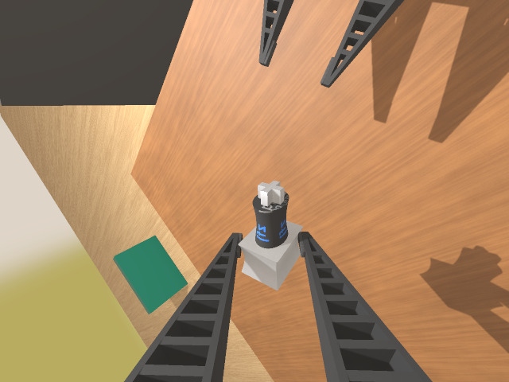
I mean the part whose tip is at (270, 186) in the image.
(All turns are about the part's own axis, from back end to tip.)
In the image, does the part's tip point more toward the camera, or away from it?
toward
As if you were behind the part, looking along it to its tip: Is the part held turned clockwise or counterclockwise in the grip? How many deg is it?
31° counterclockwise
